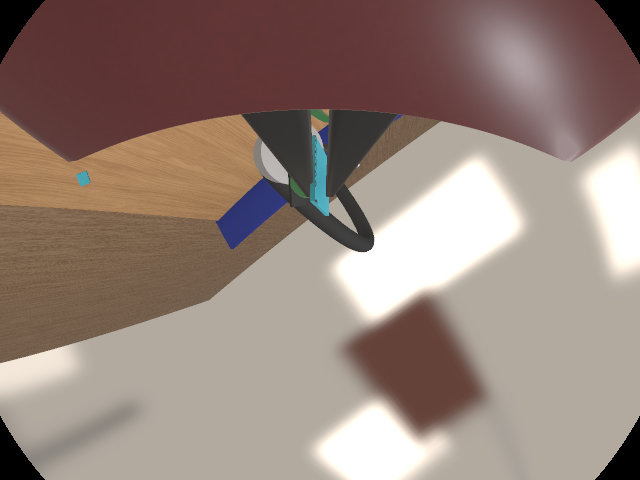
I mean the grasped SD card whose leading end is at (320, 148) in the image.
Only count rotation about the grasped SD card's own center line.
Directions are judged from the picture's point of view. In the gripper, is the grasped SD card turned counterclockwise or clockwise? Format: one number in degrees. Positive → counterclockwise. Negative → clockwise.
15.9
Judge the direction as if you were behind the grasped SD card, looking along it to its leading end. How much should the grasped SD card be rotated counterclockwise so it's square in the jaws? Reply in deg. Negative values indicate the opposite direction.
-15.9
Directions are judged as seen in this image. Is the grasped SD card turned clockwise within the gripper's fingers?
No
